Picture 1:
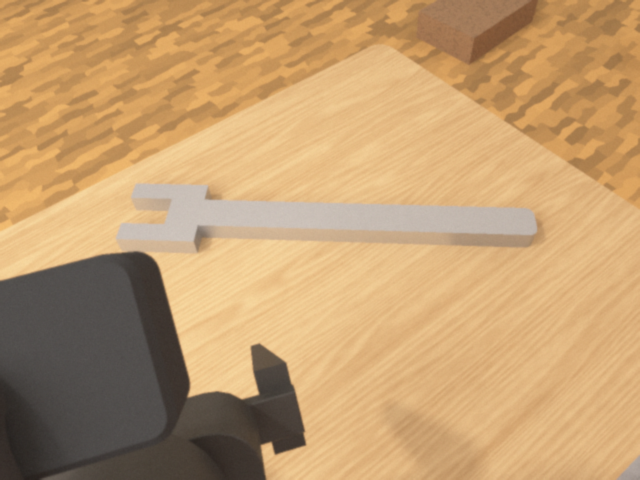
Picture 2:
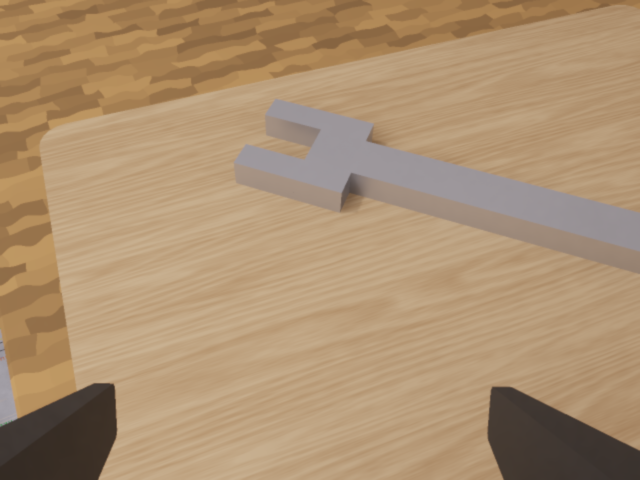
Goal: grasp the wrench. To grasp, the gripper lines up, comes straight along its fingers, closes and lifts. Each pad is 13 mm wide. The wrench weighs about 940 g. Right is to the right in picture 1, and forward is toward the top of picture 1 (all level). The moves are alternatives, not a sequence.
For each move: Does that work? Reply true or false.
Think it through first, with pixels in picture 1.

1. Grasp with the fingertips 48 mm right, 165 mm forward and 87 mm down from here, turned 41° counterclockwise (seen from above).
Open fingertips: (263, 256) and (326, 182)
Their height above the table: 11 mm
Way in: clear.
The fingers overlap it by 13 mm from their tips.
They meet a corner or a slope.
That's too steep for friction to hold.
Answer: false

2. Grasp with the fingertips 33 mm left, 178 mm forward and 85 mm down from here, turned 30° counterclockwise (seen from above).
Open fingertips: (142, 237) and (229, 175)
Their height above the table: 13 mm
Way in: a finger hits the wrench at (145, 239).
Answer: false
